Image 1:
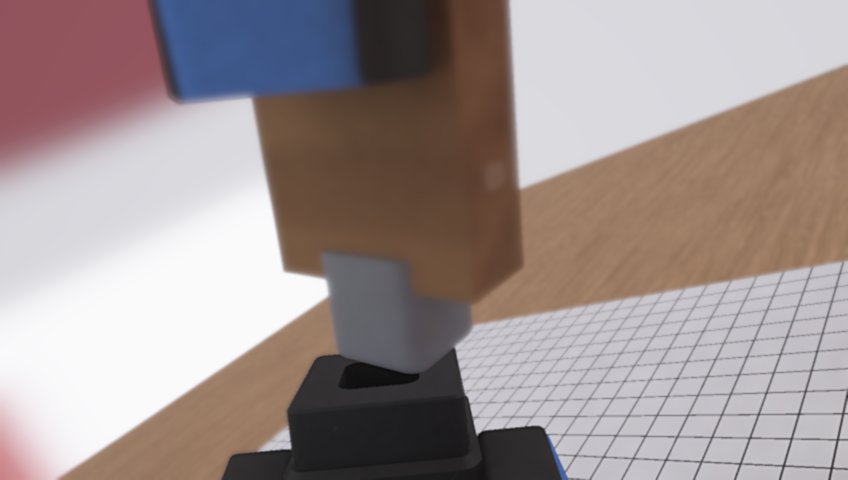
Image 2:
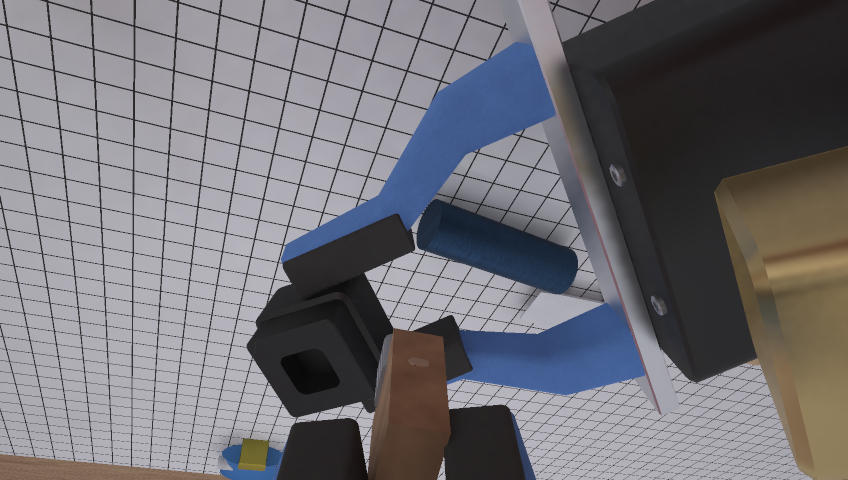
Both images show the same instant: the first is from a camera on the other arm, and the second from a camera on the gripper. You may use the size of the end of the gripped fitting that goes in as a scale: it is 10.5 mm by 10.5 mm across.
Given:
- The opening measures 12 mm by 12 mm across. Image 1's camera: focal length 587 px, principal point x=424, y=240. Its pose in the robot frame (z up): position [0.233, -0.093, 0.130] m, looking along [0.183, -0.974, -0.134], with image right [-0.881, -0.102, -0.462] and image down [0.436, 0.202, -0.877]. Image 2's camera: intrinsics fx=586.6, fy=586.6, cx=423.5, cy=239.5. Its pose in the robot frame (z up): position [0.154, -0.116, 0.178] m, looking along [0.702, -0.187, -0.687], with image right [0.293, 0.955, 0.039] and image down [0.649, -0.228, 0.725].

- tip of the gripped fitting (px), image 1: x=405, y=341
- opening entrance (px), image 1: x=380, y=372
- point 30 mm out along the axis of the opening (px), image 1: x=359, y=175
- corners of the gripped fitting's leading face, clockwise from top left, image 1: x=333, y=353, x=395, y=313, x=475, y=328, x=418, y=375
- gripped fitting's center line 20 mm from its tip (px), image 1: x=381, y=135
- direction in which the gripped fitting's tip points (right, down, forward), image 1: [0.10, 0.95, 0.28]
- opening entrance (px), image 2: x=310, y=372
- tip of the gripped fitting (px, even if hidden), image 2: x=407, y=357
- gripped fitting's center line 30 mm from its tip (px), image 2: x=404, y=473
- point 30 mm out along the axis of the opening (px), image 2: x=260, y=472
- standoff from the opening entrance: 13.6 mm
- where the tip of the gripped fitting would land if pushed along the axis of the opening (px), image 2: x=417, y=319
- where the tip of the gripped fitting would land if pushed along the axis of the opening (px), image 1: x=419, y=472

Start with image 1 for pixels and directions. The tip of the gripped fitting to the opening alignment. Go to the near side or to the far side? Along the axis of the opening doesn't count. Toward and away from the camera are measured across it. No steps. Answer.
far side

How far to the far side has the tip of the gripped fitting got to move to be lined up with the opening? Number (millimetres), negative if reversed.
+31.3

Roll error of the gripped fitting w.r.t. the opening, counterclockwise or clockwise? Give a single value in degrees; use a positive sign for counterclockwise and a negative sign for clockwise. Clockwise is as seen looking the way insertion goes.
-35.6

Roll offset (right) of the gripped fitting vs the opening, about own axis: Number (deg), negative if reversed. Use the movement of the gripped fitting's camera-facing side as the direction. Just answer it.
-35.6

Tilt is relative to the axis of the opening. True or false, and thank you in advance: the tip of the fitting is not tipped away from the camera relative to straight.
False
